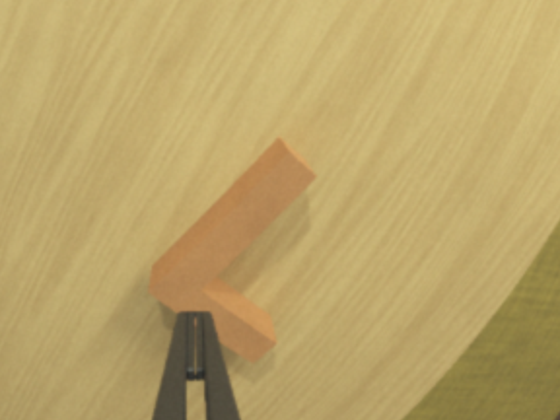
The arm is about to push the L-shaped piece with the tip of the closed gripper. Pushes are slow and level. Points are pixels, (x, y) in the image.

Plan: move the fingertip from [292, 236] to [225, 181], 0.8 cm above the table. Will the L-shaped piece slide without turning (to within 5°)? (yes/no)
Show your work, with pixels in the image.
In the image, it goes mostly left.
The center of mass is at [227, 260].
The push's line passes above the center of mass.
Pushing left, above the center of mass, turns it counterclockwise.
Answer: no
